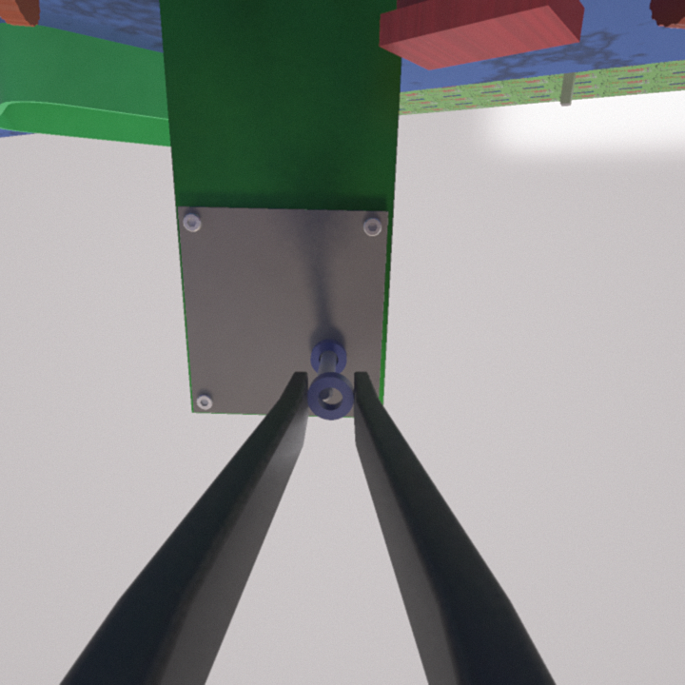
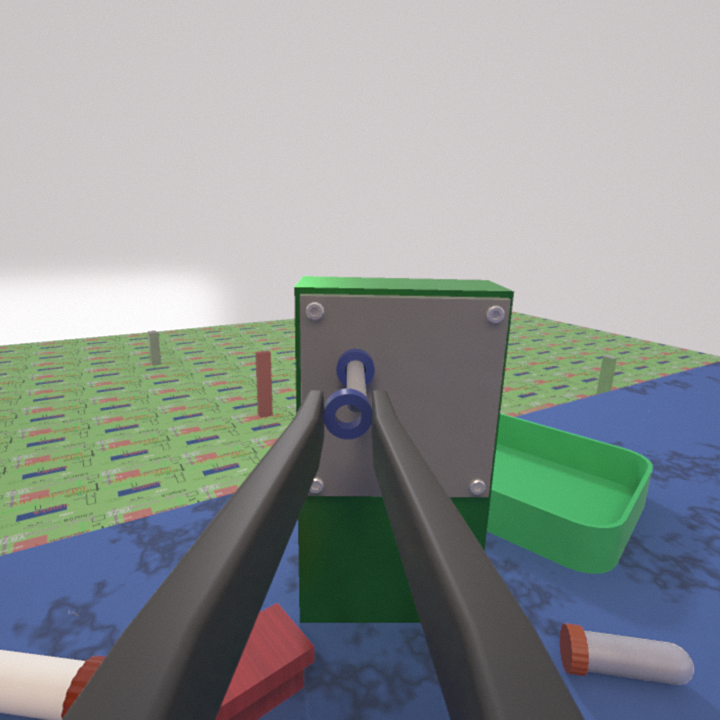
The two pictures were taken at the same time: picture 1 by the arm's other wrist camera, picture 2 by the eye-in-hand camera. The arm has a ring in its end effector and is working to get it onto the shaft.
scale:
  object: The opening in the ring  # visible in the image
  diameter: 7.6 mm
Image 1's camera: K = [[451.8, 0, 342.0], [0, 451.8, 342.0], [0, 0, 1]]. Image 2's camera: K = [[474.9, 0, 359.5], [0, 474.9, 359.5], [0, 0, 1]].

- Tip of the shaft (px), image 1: (323, 393)
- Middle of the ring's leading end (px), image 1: (331, 392)
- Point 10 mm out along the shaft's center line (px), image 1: (321, 407)
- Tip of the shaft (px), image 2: (356, 404)
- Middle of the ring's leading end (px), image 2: (347, 410)
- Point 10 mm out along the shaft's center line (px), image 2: (357, 417)
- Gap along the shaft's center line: 2.1 mm
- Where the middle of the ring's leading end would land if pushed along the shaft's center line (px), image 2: (347, 408)
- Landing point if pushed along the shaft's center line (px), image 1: (331, 390)

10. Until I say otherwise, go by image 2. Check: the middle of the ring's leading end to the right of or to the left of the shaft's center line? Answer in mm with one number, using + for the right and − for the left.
-2.8

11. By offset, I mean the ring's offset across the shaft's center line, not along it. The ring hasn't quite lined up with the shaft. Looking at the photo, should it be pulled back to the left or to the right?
It should be pulled back to the right.

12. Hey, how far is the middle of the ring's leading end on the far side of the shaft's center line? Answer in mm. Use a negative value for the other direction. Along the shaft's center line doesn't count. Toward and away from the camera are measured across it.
+1.2

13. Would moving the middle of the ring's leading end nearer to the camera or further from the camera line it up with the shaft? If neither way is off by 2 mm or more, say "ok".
ok
